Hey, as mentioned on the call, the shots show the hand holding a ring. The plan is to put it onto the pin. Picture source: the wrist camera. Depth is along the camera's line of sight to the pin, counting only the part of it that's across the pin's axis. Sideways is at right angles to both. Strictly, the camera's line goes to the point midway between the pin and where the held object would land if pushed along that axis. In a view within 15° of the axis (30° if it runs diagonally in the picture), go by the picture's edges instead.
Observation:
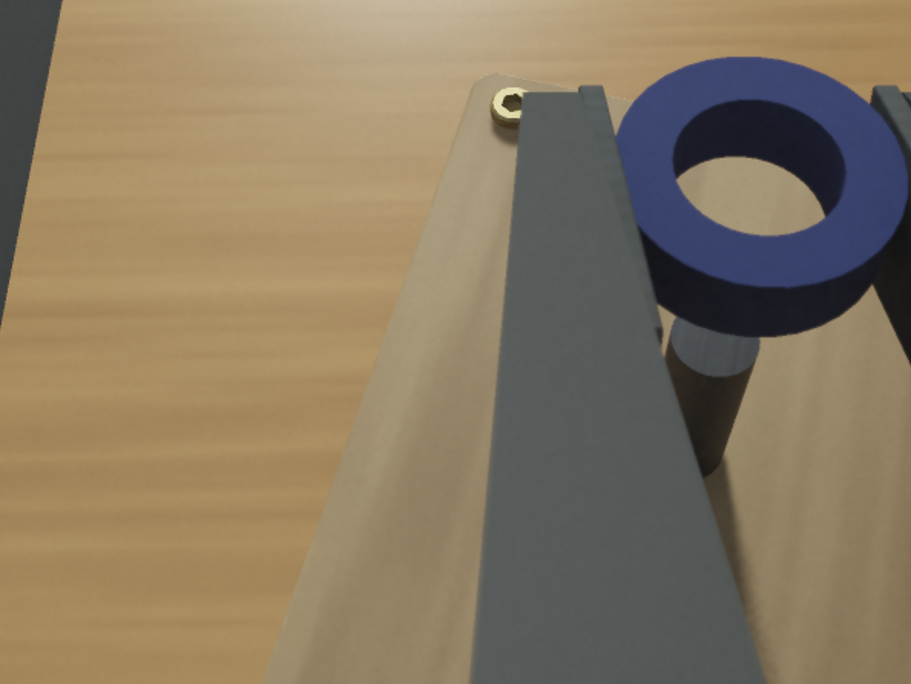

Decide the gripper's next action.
It's lined up and straight, so push it straight on.
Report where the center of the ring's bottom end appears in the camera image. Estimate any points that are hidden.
[743, 221]
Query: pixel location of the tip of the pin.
[715, 337]
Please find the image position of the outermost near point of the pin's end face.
[704, 374]
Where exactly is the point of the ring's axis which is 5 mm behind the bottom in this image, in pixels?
[754, 181]
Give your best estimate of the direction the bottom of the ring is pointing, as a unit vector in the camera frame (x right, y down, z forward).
[0.03, 0.58, 0.82]
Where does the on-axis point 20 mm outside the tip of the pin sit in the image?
[756, 197]
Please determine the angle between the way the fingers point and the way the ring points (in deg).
68°
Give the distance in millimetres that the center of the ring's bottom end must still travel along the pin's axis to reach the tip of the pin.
15.3 mm
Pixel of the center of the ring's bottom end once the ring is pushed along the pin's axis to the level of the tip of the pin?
[713, 325]
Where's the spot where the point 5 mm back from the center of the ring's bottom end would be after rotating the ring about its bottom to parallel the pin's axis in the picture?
[754, 181]
